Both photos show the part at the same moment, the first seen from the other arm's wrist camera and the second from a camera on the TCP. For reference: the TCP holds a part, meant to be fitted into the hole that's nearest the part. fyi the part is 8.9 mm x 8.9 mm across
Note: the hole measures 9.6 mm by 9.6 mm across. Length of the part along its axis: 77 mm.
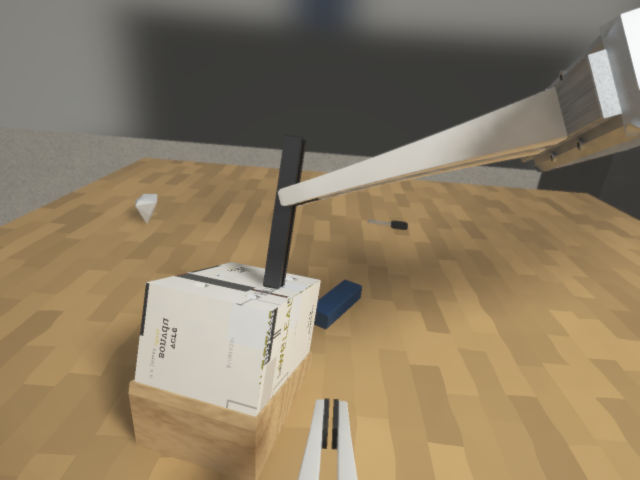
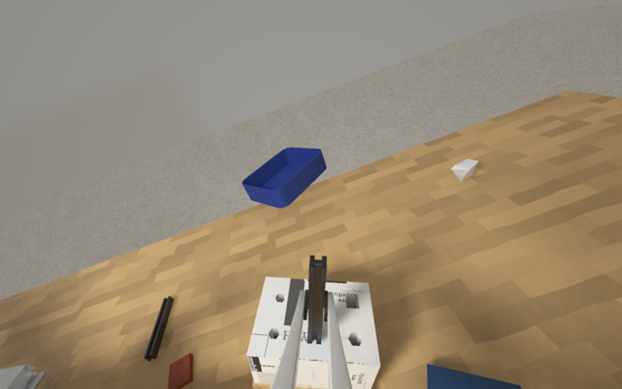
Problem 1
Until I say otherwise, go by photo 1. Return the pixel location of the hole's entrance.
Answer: [274, 286]

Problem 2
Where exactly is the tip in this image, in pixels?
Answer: [273, 286]

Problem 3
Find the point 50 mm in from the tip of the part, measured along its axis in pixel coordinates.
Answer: [287, 190]

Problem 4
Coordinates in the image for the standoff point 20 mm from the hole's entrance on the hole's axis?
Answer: [279, 249]

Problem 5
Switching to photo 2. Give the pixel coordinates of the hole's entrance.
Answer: [314, 336]

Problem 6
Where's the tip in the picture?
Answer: [314, 335]

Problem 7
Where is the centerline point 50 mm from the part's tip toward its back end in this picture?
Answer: [316, 293]

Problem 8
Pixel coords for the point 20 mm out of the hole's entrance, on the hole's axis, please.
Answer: [315, 321]

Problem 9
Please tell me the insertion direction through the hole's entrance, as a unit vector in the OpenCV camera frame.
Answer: [-0.01, 0.81, 0.58]

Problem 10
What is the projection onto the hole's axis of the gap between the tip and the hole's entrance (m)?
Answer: 0.0002 m

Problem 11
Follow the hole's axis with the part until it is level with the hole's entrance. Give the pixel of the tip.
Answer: [314, 335]

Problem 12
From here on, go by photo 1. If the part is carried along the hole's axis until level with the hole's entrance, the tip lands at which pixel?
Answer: [273, 286]

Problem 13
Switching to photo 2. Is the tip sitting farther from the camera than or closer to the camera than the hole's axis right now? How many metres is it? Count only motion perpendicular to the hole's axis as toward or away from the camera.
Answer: farther, 0.0002 m

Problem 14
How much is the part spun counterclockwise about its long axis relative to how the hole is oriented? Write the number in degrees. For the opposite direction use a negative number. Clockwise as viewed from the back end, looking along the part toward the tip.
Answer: 0

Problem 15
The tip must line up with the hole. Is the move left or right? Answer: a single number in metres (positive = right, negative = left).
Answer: -0.0001

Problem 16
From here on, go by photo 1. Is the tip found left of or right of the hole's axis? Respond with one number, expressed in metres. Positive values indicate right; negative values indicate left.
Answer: -0.0002
